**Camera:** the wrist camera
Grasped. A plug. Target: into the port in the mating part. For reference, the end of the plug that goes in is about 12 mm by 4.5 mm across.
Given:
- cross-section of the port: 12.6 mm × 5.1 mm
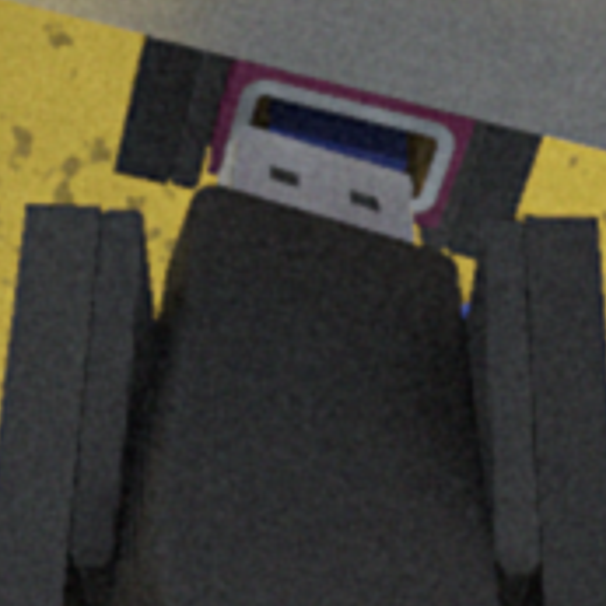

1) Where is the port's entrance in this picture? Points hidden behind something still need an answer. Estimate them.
(340, 147)
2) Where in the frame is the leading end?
(314, 176)
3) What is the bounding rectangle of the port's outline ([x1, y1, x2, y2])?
[239, 92, 441, 201]
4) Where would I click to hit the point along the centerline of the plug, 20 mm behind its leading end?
(310, 341)
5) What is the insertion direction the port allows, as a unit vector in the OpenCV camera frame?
[-0.01, -0.52, 0.86]
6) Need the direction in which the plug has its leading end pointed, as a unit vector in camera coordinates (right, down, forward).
[-0.02, -0.48, 0.88]
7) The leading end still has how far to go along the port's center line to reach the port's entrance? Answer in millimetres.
2.9 mm
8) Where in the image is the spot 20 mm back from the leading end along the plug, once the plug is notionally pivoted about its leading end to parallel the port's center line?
(308, 354)
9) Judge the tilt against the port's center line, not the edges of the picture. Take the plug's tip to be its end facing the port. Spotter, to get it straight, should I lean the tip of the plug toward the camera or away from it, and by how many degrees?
Toward the camera, 2.5°
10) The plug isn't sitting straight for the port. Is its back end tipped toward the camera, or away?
Toward
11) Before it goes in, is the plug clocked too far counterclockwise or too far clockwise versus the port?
clockwise
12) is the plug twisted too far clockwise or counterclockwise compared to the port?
clockwise
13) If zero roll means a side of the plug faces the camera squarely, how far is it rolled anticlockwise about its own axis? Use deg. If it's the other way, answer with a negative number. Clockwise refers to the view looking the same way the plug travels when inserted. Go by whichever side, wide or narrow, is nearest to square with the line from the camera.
-17.5
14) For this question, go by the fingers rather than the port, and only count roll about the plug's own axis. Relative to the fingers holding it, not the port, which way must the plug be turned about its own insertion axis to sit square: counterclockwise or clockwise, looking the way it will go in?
Counterclockwise
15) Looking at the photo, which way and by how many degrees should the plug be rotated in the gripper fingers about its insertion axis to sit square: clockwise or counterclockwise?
counterclockwise, 17.5°
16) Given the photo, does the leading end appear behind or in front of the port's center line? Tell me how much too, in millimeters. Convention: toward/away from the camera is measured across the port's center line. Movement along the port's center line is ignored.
0.6 mm behind
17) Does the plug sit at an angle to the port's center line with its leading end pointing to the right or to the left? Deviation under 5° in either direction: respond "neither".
neither
